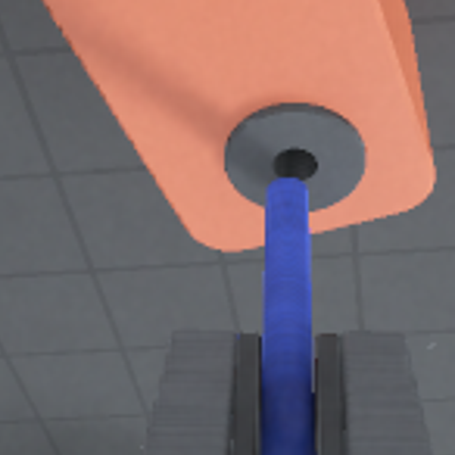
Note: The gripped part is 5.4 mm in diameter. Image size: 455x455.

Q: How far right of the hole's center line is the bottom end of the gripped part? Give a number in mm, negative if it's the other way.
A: -1

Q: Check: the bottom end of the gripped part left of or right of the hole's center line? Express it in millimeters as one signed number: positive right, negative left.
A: -1

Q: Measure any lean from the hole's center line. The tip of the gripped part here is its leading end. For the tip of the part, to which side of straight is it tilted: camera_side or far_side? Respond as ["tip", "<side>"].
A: ["tip", "far_side"]

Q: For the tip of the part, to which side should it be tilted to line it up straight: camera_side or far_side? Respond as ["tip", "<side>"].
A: ["tip", "camera_side"]

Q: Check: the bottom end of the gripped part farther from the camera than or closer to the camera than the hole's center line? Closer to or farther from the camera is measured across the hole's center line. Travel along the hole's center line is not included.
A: farther

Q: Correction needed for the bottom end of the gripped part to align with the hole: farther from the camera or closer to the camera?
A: closer
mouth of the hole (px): [295, 165]
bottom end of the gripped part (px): [287, 191]
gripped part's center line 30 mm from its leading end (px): [287, 389]
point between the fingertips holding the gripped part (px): [288, 382]
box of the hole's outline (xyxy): [272, 148, 317, 181]
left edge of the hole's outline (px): [272, 165]
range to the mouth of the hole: 11.2 cm
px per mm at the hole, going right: 7.9
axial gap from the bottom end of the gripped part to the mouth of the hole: 2 mm
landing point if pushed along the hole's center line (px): [287, 181]
